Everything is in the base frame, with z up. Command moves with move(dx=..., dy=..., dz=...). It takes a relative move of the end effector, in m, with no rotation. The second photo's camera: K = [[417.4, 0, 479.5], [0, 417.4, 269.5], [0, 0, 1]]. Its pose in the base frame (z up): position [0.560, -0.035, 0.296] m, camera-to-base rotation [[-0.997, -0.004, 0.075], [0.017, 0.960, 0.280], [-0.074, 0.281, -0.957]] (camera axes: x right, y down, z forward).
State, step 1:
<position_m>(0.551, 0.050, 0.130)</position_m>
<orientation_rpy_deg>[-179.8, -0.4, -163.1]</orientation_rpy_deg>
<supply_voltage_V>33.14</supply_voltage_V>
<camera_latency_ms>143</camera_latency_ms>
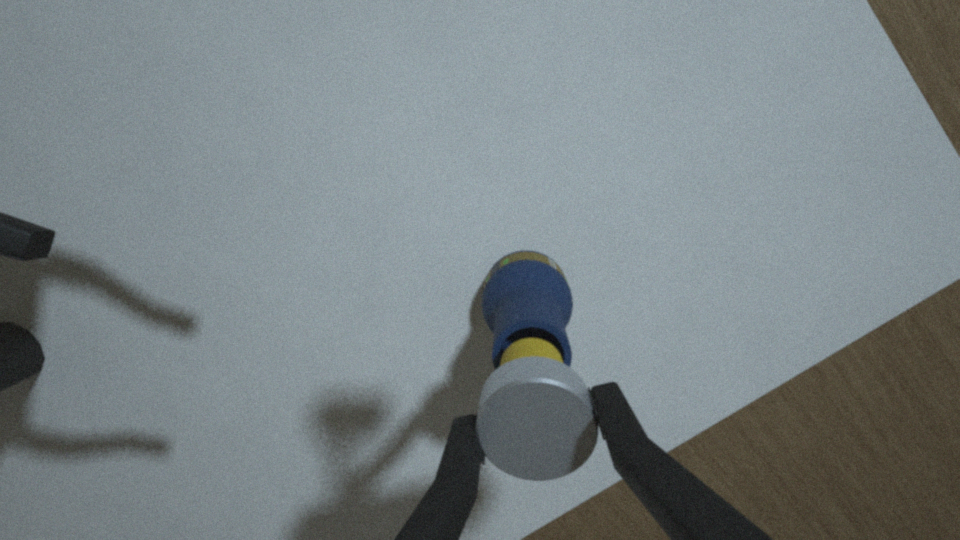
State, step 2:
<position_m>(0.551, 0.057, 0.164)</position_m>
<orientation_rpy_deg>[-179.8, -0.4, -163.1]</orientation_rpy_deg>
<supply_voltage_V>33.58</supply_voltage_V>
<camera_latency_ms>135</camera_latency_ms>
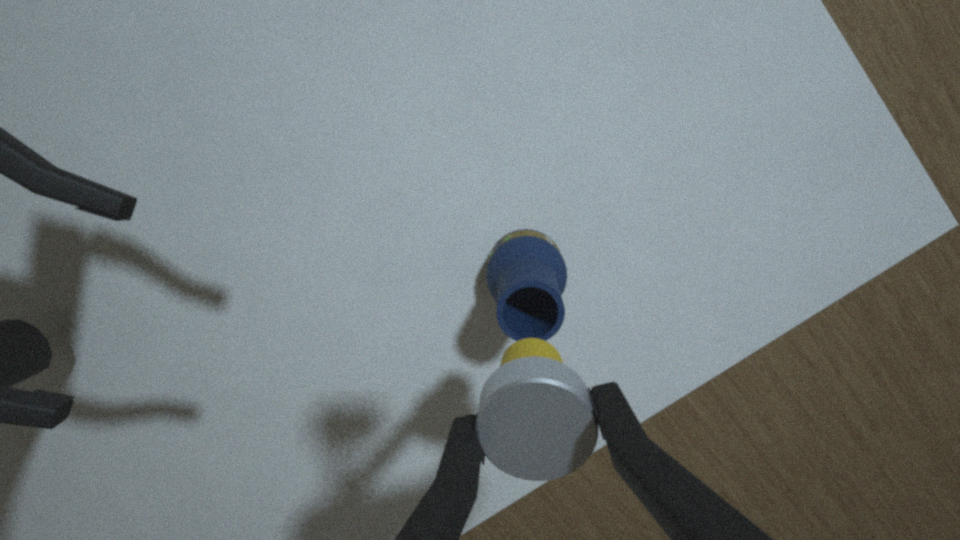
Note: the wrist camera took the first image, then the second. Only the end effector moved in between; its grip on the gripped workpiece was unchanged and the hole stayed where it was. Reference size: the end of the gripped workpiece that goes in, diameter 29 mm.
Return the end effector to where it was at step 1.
move(dx=0.000, dy=-0.007, dz=-0.034)
